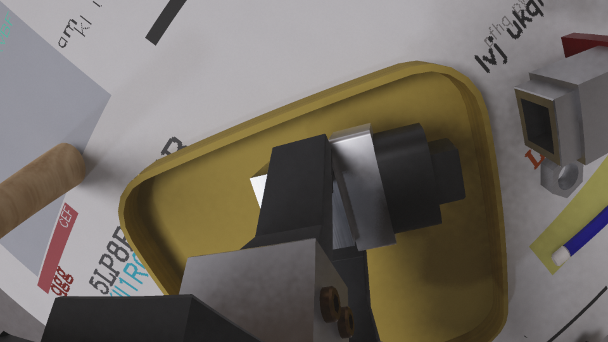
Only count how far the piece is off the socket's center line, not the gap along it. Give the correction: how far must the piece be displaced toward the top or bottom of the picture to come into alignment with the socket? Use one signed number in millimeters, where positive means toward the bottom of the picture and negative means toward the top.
-1.6 mm
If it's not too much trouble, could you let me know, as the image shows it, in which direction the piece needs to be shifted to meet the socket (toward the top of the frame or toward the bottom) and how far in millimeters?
Toward the top of the frame, 1.6 mm
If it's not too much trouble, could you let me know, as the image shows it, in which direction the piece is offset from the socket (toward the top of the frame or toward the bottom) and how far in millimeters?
Toward the bottom of the frame, 1.6 mm
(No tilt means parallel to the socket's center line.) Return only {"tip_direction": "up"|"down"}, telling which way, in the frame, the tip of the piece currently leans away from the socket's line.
{"tip_direction": "down"}
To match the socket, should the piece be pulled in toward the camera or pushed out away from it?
Pushed out
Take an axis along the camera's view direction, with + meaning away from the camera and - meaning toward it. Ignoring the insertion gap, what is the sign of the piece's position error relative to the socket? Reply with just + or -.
-
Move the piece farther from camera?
Yes
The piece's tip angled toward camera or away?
toward
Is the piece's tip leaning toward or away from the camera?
It's leaning toward the camera.
